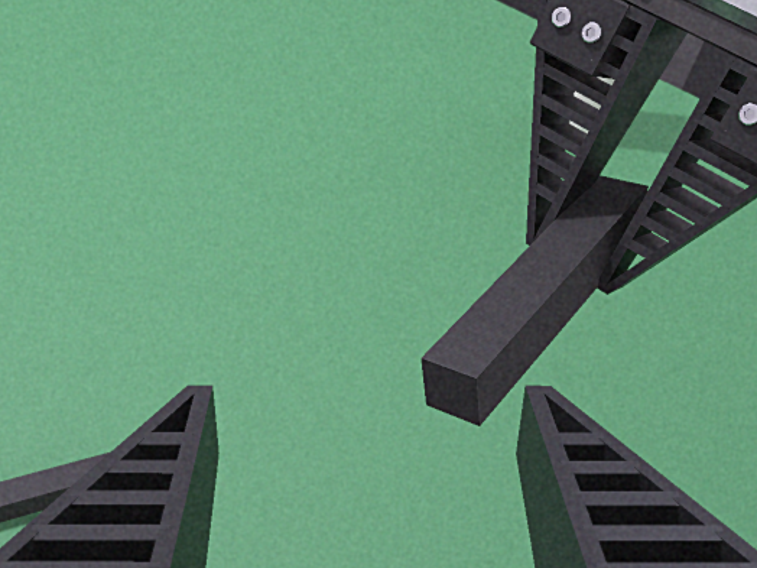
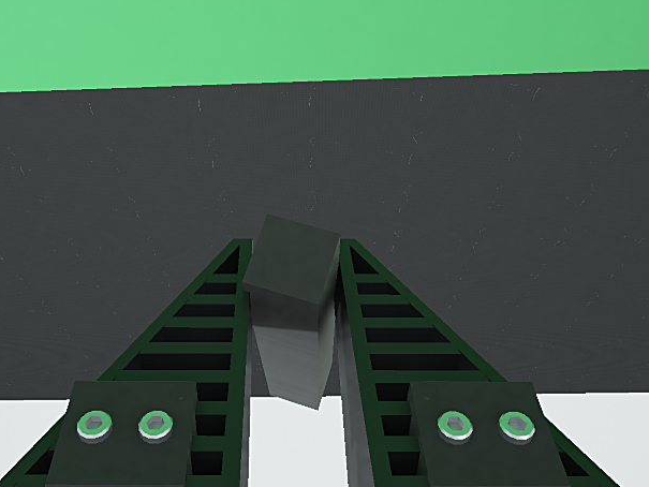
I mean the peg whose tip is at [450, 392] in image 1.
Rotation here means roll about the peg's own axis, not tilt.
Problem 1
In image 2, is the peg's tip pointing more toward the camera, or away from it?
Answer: away
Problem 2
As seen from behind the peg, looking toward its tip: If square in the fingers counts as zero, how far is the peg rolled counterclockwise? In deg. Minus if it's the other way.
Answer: -18
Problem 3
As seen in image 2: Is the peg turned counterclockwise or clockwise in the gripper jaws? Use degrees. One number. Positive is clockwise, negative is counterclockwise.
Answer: 18
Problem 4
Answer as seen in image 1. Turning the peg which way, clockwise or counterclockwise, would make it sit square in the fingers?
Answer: clockwise
